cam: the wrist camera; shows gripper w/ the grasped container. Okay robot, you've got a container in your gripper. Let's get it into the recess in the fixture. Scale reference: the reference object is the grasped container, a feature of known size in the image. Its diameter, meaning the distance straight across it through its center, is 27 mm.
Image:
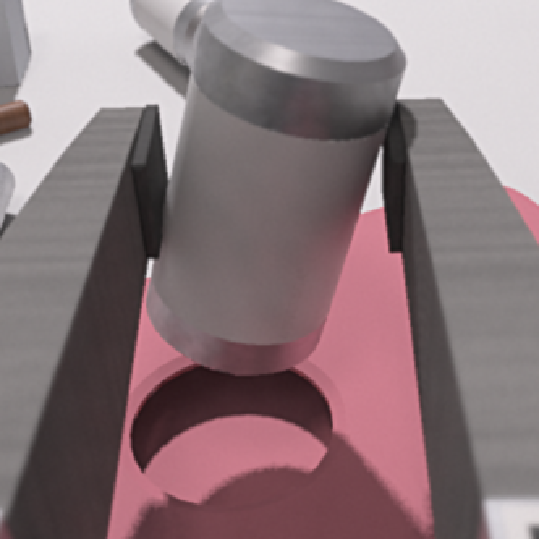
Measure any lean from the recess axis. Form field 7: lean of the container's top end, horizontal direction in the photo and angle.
Right, 15°

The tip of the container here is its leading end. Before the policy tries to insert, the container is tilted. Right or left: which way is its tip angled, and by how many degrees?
Left, 15 degrees

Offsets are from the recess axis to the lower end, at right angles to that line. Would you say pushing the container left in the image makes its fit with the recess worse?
No

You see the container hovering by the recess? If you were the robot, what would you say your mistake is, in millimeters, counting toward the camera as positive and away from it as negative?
-3.7 mm

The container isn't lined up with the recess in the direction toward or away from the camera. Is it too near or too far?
Too far

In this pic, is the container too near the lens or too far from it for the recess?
Too far
